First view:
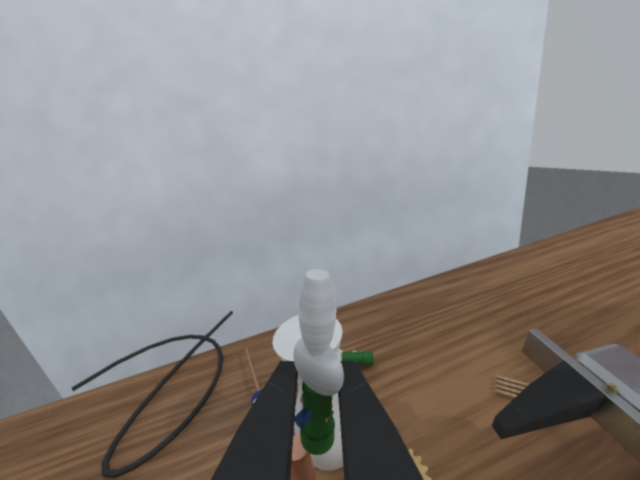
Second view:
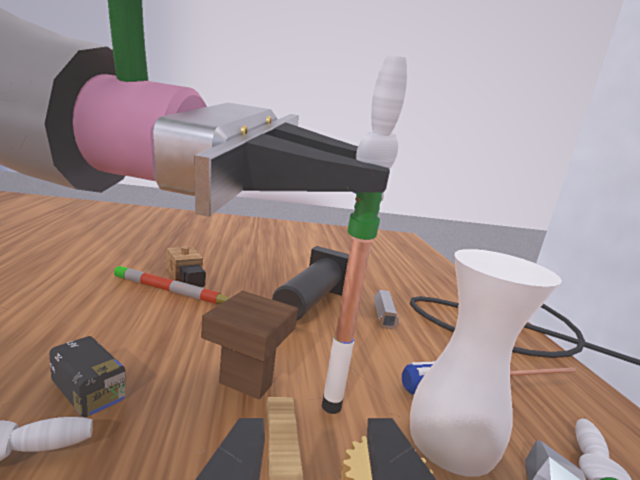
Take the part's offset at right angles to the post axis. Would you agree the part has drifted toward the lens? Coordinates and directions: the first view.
Yes
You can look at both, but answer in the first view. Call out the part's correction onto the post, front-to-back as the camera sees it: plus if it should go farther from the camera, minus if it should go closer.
+3.4 mm
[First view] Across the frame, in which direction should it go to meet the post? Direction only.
left
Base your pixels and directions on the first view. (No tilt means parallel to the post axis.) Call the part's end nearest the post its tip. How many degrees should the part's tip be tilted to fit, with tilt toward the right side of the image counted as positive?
9°
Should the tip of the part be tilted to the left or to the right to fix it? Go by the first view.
The tip should be tilted to the right.
